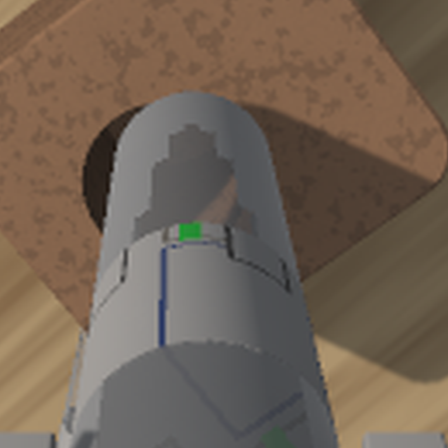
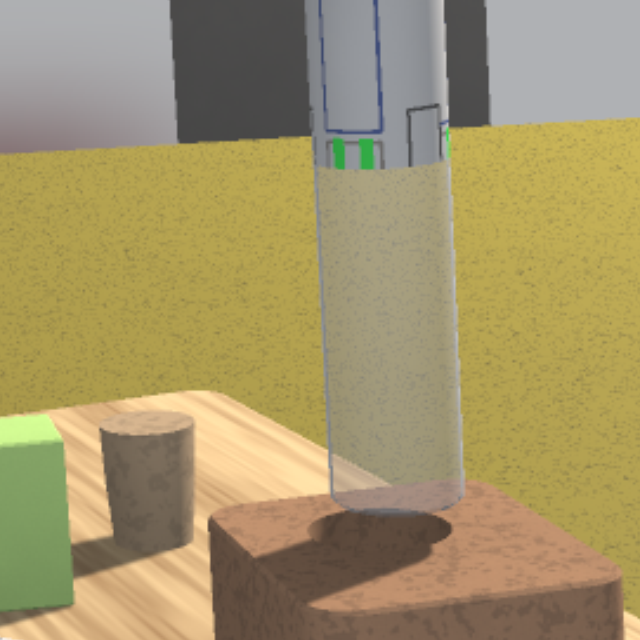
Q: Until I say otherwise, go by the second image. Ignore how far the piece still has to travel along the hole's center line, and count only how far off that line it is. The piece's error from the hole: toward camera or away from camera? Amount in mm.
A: Toward camera, 5.0 mm.
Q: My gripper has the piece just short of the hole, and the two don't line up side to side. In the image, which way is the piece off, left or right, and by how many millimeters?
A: Right, 3.1 mm
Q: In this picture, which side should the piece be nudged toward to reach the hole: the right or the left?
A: It should be nudged toward the left.
